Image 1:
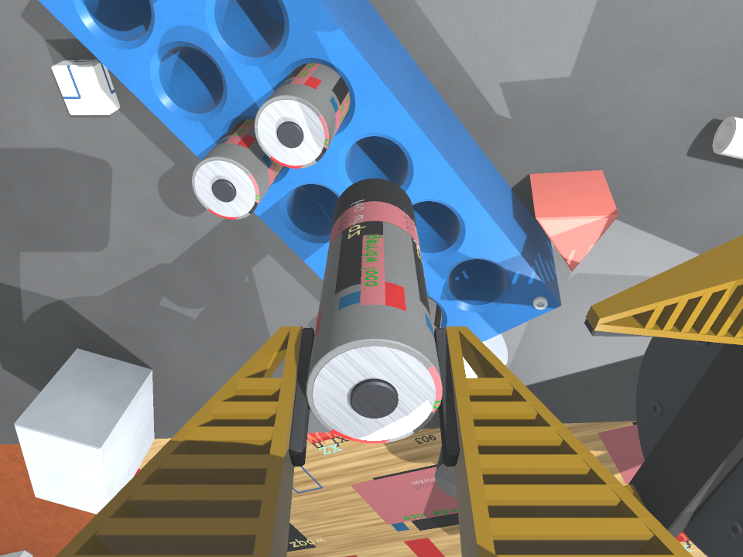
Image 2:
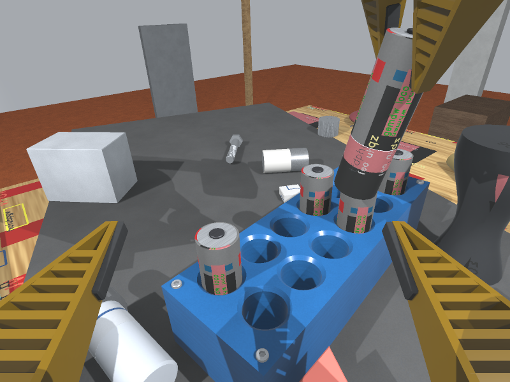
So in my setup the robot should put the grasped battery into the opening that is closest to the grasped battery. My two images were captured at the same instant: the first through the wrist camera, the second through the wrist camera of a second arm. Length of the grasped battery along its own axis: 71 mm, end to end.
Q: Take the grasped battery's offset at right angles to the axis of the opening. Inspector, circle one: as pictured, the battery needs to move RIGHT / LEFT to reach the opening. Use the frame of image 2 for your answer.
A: Left
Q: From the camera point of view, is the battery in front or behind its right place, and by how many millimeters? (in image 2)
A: In front, 2.9 mm
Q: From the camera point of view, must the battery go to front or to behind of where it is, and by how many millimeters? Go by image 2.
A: To behind, 2.9 mm
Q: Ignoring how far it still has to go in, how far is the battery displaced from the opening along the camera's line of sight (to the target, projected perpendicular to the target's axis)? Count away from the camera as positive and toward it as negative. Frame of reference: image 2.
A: -2.9 mm
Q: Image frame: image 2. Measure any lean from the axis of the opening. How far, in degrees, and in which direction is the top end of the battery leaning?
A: 11° to the right
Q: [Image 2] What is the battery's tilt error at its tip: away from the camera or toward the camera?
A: The tip is off by 5° away from the camera.
